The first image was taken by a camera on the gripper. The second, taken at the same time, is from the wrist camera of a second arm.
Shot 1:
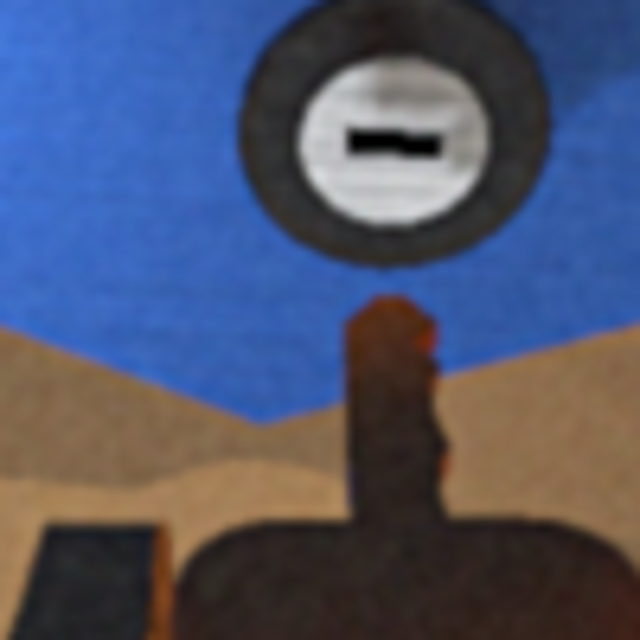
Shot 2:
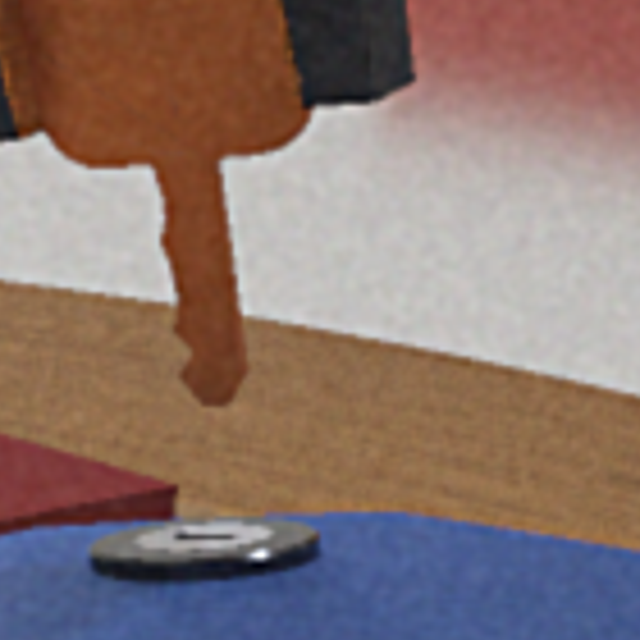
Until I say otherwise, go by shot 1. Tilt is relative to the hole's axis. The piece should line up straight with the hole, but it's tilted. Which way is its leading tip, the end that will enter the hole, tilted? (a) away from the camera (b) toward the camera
a
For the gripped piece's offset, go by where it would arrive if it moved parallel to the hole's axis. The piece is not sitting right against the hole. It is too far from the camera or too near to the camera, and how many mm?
Too far from the camera, by 4.8 mm.
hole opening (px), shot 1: (394,143)
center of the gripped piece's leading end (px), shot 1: (389,307)
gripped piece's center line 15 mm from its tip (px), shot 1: (398,454)
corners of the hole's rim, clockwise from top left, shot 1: (347,125), (444,131), (440,160), (344,155)
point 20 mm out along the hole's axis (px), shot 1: (403,328)
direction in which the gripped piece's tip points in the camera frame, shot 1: [0.01, -0.71, 0.70]
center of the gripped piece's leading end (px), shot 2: (217,405)
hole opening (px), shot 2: (203,537)
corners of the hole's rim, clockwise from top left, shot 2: (166,538), (177,534), (240,535), (229,540)
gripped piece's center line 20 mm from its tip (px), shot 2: (187,188)
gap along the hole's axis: 11.4 mm
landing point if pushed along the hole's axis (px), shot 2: (229,527)
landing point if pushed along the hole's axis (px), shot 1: (385,206)
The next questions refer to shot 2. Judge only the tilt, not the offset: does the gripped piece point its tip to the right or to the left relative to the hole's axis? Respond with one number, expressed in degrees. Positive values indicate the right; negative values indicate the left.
1
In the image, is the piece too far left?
No
